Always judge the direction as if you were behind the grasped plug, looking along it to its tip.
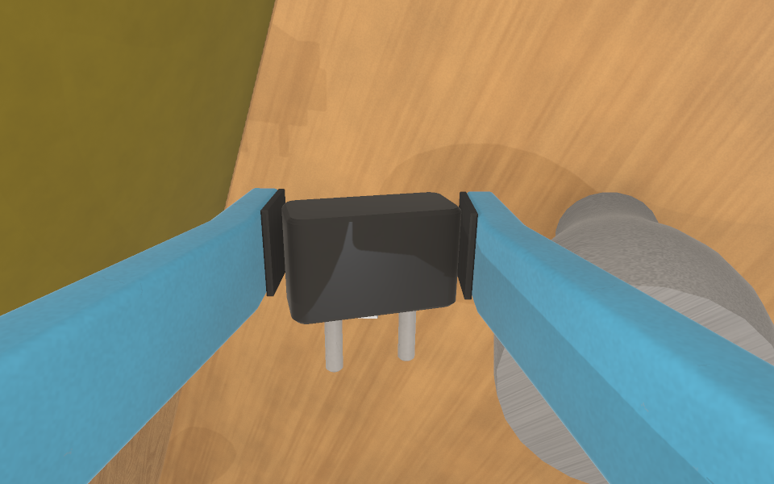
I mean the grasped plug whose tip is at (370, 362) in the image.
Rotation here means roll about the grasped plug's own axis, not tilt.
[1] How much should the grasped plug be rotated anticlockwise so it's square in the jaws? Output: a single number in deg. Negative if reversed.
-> -17

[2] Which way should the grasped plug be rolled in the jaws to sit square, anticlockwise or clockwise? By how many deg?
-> Clockwise, 17°
